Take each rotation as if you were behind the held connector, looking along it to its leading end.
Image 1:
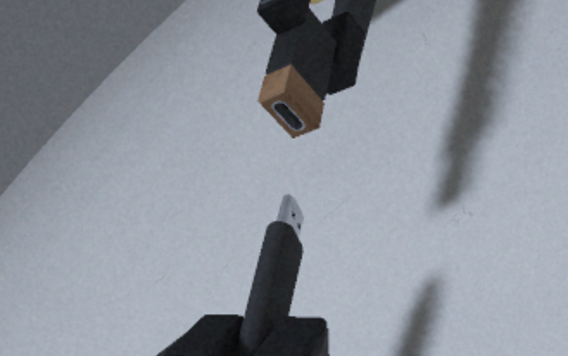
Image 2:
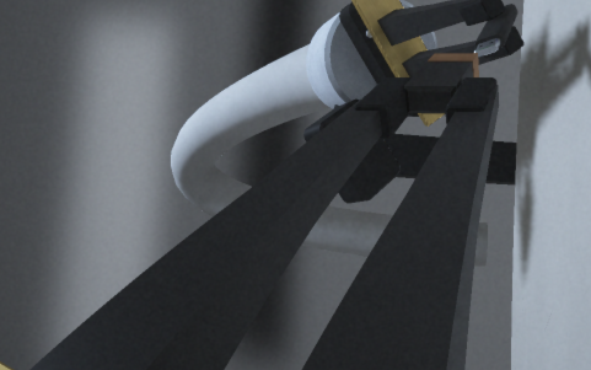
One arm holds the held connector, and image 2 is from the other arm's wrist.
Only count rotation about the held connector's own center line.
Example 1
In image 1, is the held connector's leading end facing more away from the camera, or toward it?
away
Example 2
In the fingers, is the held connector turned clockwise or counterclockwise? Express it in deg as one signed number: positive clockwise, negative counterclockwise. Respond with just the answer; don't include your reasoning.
-7
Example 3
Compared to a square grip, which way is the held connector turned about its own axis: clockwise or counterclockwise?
counterclockwise
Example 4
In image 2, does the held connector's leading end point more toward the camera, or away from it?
toward
